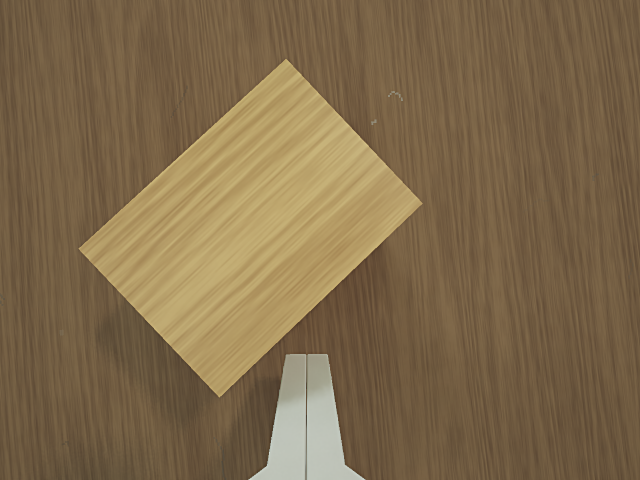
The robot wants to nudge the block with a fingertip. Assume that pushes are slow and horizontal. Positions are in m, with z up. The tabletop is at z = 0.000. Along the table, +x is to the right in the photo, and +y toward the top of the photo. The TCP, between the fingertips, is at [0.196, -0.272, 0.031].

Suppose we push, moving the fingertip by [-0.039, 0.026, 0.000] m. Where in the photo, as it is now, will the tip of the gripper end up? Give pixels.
[190, 291]

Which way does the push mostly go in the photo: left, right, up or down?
left

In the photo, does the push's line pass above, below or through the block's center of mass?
Below it

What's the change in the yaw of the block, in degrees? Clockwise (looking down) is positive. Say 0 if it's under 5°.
38
